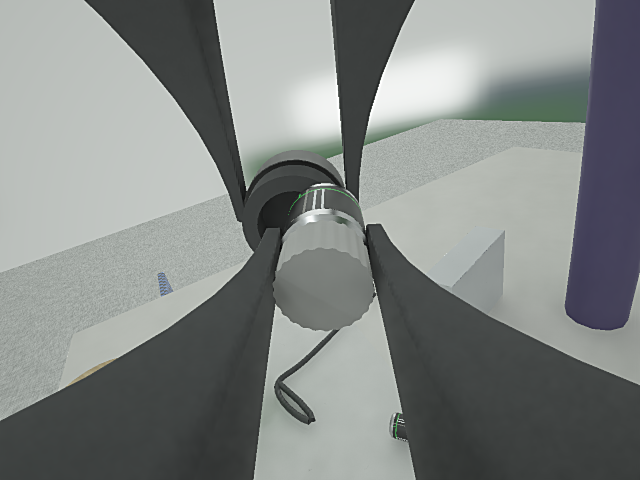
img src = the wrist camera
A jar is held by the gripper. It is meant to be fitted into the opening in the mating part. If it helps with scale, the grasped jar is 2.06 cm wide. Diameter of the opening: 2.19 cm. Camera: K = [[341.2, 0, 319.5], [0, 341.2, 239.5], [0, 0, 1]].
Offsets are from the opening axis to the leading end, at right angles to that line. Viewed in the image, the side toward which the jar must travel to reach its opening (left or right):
Left

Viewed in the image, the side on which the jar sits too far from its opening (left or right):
Right

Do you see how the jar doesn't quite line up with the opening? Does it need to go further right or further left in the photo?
It needs to go further left.

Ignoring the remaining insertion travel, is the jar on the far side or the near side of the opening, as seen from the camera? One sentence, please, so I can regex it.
It is on the near side.

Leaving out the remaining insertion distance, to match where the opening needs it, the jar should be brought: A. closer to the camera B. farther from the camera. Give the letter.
B

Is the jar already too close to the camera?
Yes

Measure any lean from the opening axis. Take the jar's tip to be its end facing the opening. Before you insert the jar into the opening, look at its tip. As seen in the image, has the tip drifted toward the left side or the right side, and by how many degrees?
The right side, 2 degrees

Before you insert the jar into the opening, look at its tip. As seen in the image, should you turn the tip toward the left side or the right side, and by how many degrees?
The left side, 2 degrees
